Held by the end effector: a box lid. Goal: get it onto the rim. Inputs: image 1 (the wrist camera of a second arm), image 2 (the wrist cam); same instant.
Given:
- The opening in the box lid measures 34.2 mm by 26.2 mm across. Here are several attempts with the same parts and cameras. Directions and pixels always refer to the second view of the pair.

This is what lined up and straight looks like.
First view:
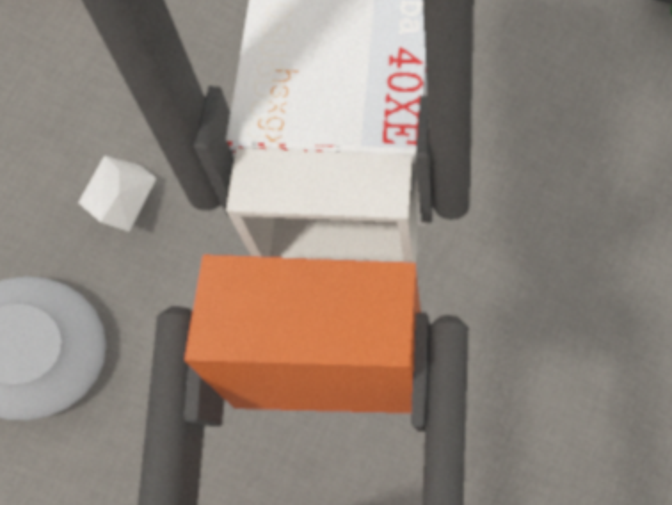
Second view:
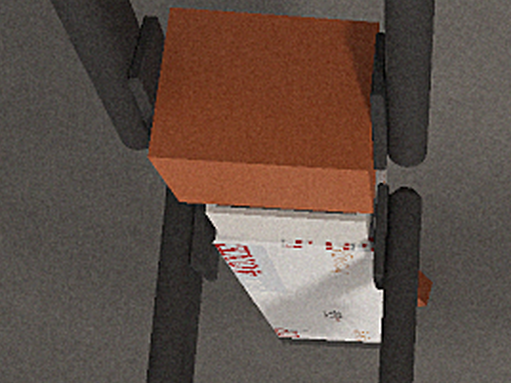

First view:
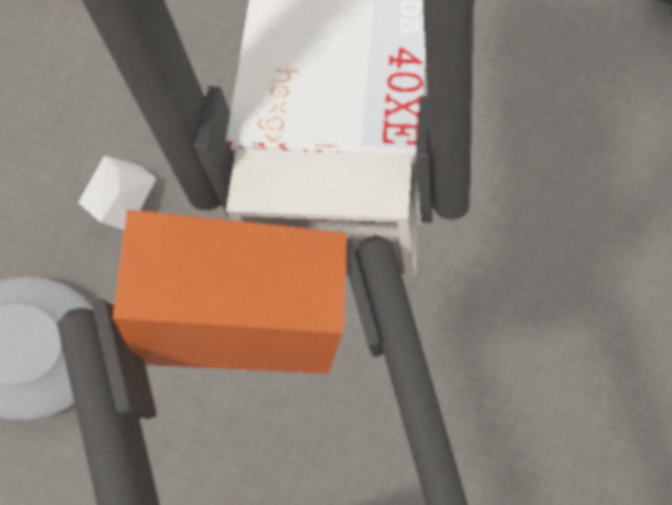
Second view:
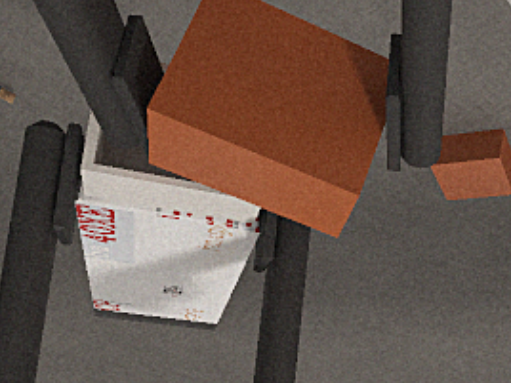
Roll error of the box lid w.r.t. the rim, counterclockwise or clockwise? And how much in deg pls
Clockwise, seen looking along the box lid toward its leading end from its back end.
Clockwise, 14°
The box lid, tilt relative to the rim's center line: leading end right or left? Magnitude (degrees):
Right, 3°
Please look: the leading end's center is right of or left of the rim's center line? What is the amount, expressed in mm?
Right, 16.4 mm
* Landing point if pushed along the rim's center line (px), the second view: [269, 145]

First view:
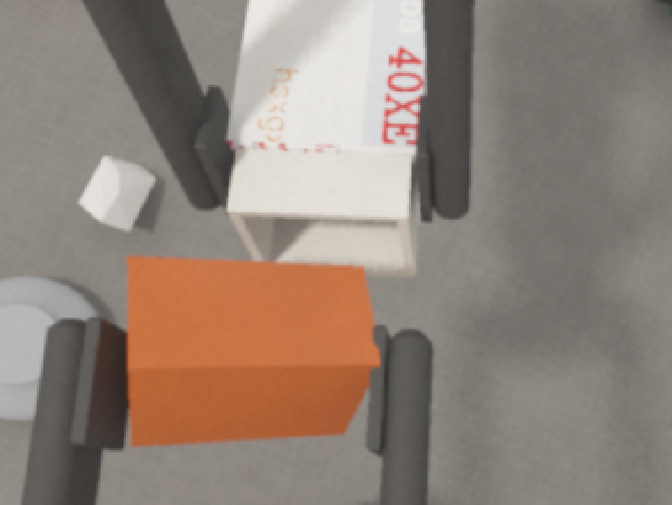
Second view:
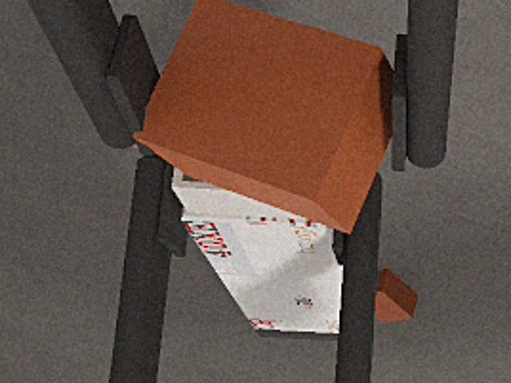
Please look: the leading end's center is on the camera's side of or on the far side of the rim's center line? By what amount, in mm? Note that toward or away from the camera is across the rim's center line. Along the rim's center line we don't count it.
Camera's side, 12.0 mm
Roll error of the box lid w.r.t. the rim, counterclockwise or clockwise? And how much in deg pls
Clockwise, 20°
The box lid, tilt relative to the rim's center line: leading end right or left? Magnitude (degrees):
Right, 14°
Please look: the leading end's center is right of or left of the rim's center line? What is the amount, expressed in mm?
Right, 8.2 mm
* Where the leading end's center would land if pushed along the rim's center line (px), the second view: [306, 177]

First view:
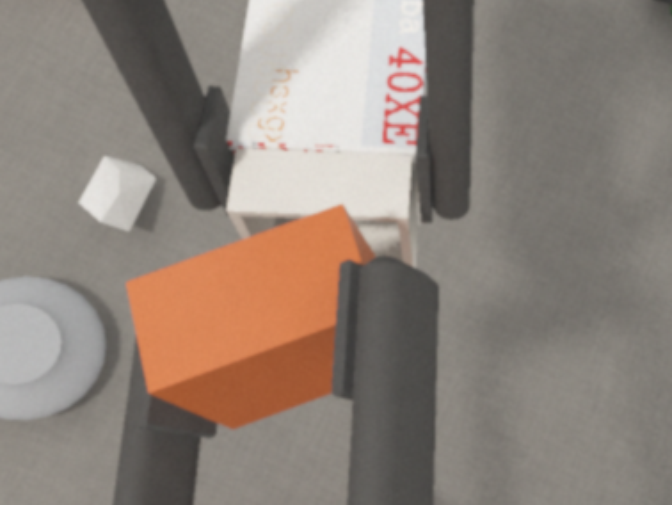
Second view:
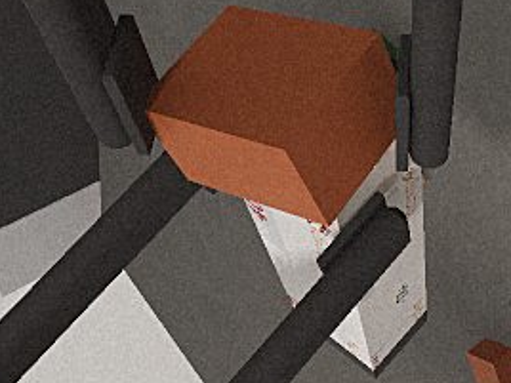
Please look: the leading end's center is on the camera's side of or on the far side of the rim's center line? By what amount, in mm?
Camera's side, 12.3 mm
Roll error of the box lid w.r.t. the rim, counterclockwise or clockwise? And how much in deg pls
Counterclockwise, 10°
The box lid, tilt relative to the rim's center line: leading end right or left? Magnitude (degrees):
Right, 11°
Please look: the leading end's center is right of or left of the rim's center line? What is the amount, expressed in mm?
Left, 4.4 mm
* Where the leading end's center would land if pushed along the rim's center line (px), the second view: [308, 181]
